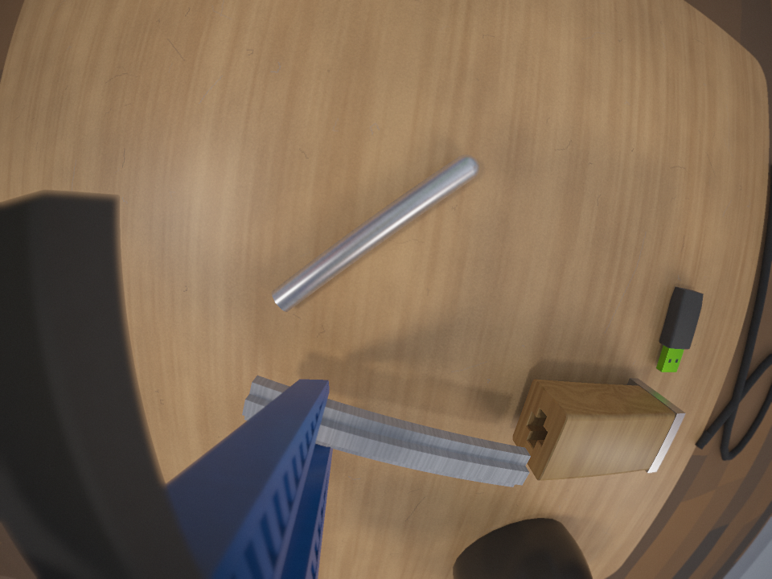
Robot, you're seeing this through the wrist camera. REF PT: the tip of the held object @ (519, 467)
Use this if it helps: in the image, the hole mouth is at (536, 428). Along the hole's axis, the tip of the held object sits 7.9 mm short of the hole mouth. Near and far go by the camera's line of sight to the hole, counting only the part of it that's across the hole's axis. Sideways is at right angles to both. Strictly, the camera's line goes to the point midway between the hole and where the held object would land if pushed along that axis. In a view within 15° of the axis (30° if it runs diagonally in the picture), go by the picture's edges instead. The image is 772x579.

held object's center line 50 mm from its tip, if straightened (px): (367, 460)
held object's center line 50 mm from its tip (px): (373, 436)
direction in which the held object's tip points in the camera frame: [0.95, 0.31, 0.08]
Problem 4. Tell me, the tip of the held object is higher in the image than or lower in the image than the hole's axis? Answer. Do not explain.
lower
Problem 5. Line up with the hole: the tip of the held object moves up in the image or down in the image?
up
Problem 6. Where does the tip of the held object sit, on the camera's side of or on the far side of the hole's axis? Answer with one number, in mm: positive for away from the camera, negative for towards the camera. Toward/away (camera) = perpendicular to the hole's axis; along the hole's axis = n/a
-3.2
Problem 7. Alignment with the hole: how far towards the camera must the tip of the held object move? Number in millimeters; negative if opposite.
-3.2
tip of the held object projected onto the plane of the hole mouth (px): (539, 467)
